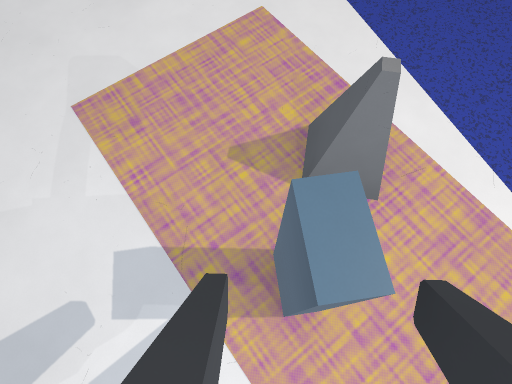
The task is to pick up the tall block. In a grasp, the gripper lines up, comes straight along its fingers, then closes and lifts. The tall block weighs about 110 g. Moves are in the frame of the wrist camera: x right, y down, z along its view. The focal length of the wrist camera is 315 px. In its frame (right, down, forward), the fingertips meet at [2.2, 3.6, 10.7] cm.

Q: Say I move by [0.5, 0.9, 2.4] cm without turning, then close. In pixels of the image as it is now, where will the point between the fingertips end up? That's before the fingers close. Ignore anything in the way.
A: [322, 300]

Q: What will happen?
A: It's held firmly, and lifts cleanly.
